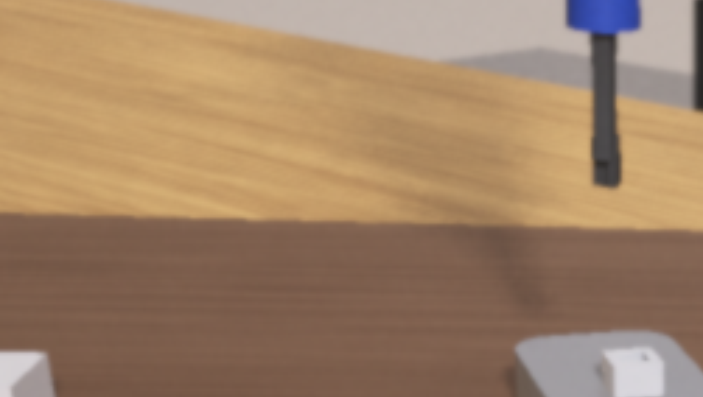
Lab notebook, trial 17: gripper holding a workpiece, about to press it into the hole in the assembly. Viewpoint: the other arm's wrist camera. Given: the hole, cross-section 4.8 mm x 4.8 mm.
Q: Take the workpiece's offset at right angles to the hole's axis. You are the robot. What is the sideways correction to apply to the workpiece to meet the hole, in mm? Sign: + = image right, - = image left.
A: +4.1 mm
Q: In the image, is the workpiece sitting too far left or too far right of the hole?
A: Left
